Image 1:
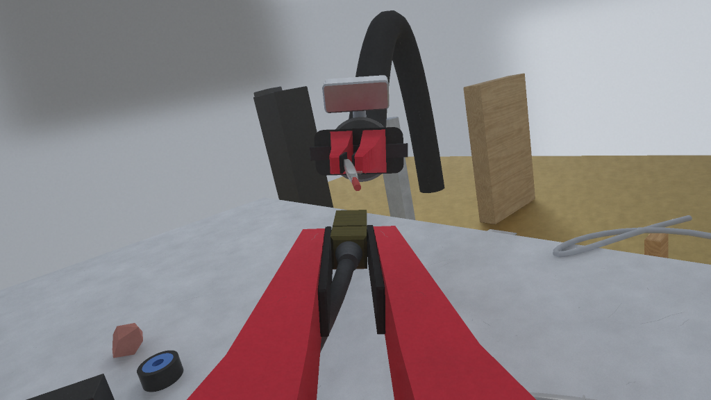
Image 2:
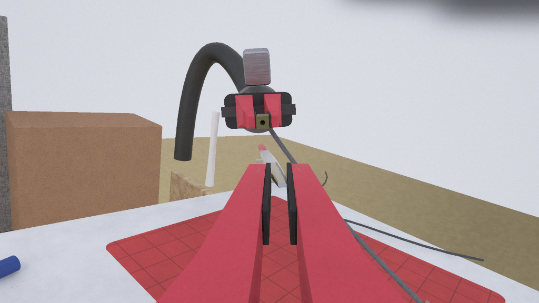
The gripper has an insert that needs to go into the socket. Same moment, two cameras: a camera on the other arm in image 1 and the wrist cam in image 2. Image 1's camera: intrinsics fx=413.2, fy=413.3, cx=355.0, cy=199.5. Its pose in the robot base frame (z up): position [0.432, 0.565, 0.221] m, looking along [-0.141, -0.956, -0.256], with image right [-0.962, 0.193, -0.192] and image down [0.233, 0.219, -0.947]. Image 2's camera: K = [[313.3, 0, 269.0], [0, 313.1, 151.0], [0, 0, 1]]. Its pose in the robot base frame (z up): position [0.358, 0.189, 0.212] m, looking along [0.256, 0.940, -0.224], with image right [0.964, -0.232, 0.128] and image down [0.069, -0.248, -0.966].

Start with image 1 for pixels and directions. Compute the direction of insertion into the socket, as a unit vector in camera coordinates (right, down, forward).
[-0.03, 0.29, -0.96]
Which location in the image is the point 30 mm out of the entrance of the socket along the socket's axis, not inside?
(354, 198)
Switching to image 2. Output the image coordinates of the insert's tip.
(261, 146)
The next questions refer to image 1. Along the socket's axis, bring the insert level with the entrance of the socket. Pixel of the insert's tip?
(353, 241)
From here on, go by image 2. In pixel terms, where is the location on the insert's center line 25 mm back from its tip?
(266, 155)
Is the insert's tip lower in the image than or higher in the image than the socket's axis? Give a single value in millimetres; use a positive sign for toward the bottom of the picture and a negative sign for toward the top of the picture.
+6
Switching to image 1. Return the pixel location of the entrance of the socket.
(351, 224)
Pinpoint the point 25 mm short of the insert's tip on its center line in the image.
(353, 176)
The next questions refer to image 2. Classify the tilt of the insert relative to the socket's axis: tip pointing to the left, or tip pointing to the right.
Left
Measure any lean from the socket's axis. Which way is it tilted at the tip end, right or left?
left
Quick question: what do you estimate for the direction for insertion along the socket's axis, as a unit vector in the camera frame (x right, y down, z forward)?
[-0.01, -0.20, 0.98]
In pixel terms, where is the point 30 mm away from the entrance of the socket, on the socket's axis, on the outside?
(262, 127)
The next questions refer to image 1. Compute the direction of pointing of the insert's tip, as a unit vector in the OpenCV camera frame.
[0.10, 0.28, -0.96]
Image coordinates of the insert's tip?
(357, 187)
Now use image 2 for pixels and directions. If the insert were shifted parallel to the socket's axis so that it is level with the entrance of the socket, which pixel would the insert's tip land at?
(262, 130)
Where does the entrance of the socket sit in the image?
(262, 122)
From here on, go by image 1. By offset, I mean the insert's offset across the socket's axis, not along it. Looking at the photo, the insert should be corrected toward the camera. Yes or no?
Yes
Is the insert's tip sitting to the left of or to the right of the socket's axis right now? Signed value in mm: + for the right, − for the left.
+1
